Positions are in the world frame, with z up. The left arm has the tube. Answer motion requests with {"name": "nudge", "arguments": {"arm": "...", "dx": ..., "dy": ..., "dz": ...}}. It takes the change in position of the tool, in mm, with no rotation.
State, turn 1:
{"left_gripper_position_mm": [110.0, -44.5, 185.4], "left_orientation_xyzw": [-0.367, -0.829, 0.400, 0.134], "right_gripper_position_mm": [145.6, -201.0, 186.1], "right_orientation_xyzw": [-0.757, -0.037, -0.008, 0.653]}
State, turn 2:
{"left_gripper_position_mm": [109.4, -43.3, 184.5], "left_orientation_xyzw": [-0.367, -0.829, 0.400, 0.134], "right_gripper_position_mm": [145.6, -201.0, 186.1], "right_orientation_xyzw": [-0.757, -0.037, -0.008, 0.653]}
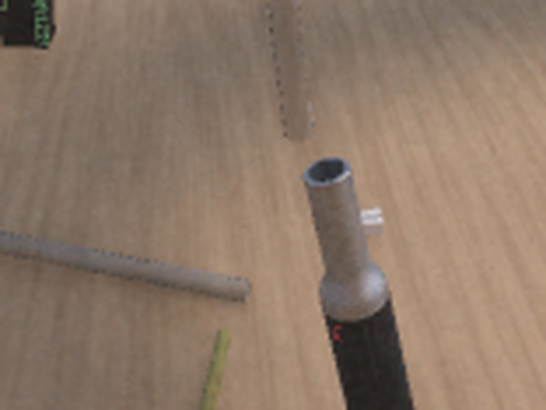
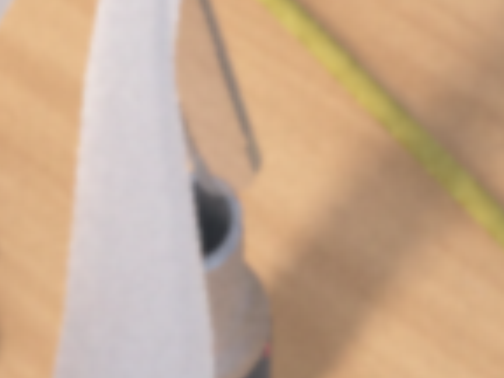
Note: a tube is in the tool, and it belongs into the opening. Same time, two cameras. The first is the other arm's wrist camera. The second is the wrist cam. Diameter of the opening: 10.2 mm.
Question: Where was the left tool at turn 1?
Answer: [110.0, -44.5, 185.4]

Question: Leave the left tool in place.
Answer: {"name": "nudge", "arguments": {"arm": "left", "dx": 0.0, "dy": 0.0, "dz": 0.0}}
